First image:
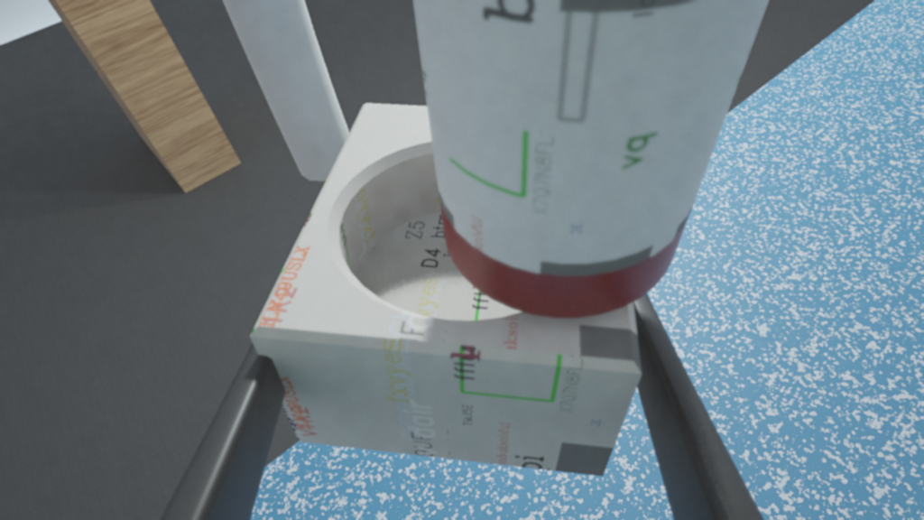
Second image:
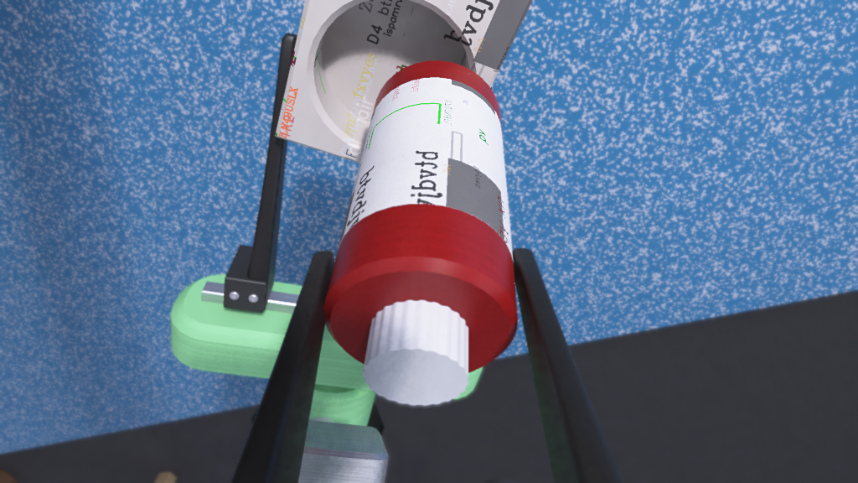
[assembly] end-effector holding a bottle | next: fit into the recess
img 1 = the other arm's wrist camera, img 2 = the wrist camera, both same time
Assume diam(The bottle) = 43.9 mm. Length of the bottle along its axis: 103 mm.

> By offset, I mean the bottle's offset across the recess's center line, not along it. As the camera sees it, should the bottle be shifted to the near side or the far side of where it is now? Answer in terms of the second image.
the near side
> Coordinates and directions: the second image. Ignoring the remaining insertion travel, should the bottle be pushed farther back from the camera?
No.
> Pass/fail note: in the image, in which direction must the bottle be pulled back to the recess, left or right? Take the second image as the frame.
Left
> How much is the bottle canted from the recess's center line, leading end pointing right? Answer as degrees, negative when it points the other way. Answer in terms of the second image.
4
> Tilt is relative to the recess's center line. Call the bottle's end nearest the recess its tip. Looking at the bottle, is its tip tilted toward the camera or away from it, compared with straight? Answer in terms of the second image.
toward
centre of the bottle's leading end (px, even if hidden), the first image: (556, 229)
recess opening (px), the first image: (466, 214)
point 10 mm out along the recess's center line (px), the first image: (466, 174)
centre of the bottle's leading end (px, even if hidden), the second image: (436, 118)
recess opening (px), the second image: (392, 83)
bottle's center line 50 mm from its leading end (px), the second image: (429, 211)
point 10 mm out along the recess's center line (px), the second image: (390, 95)
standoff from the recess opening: 0.0024 m
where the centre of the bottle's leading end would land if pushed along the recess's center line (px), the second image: (436, 115)
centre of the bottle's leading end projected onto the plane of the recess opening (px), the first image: (555, 238)
